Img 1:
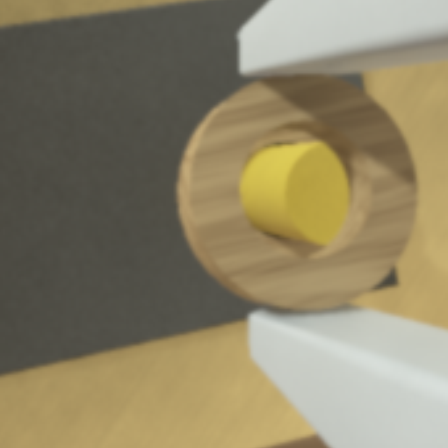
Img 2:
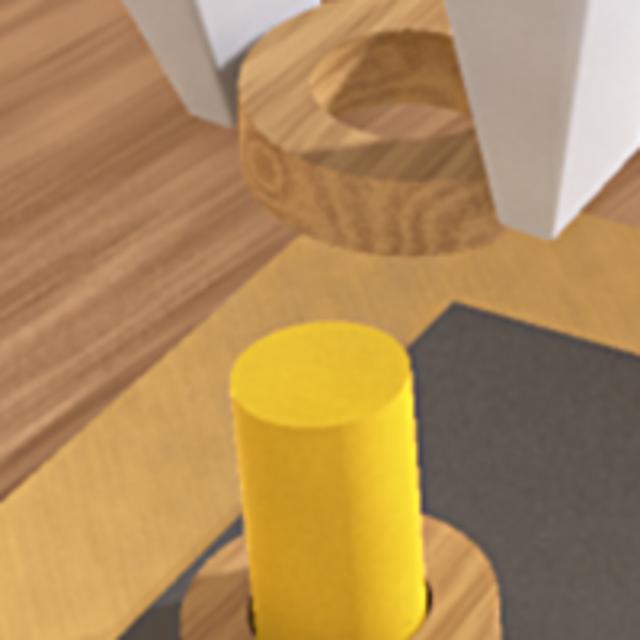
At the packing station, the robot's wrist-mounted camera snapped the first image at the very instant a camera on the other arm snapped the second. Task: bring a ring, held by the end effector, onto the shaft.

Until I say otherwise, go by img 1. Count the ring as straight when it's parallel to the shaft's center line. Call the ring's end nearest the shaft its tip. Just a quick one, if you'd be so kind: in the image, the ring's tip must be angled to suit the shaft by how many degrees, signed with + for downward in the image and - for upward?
-6°

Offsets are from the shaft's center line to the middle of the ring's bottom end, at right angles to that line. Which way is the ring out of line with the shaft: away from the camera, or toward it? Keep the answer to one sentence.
It is out of line toward the camera.
